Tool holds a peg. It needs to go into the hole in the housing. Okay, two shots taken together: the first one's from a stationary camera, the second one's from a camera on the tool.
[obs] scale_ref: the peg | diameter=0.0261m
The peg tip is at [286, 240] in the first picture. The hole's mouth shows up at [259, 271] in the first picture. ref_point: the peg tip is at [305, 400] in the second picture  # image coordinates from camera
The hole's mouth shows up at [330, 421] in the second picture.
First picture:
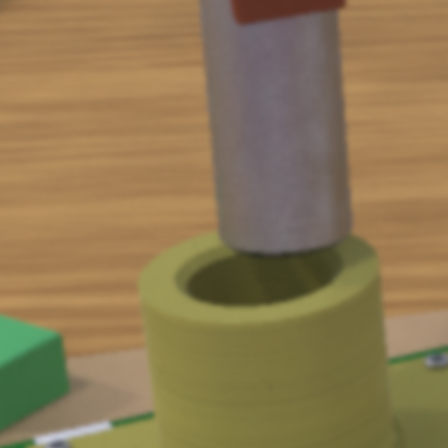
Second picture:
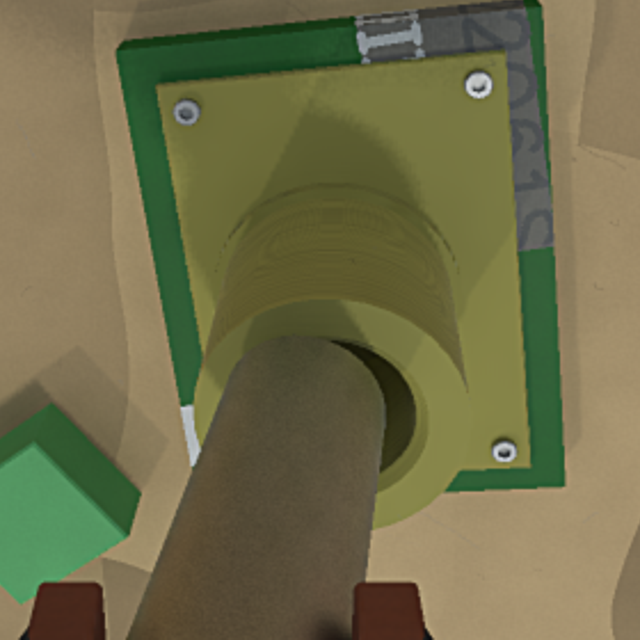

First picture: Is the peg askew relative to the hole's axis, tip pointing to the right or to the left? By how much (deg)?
Left, 1°

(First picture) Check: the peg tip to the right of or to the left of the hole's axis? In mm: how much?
Right, 5.9 mm

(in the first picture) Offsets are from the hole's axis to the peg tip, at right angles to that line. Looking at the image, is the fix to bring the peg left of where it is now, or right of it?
The fix is to bring it left.

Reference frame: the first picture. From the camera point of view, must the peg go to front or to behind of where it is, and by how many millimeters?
To front, 4.8 mm

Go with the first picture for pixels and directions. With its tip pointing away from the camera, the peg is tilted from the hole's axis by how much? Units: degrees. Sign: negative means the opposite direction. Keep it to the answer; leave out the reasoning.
-6

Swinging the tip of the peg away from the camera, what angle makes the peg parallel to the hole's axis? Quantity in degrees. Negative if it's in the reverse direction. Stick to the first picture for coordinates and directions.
+6
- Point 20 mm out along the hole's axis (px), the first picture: [248, 175]
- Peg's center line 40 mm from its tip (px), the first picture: [271, 40]
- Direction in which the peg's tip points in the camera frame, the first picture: [0.04, 0.95, 0.32]
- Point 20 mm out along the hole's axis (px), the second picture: [326, 505]
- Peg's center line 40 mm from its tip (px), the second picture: [260, 580]
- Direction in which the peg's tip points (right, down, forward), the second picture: [0.19, -0.29, 0.94]
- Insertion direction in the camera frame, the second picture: [0.09, -0.33, 0.94]
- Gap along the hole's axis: 3.7 mm
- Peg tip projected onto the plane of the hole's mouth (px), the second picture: [307, 387]
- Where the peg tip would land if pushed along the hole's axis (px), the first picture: [288, 258]

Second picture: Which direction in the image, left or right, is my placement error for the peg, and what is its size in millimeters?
Left, 4.3 mm

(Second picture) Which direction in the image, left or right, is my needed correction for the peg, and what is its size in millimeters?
Right, 4.3 mm
